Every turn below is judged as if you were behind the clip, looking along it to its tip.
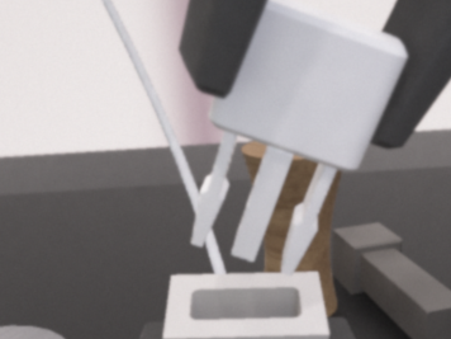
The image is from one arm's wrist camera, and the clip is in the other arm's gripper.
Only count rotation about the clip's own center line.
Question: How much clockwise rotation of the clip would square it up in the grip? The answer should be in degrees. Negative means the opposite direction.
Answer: -23.3
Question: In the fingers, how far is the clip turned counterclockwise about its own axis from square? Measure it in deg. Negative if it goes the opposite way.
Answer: -23.3
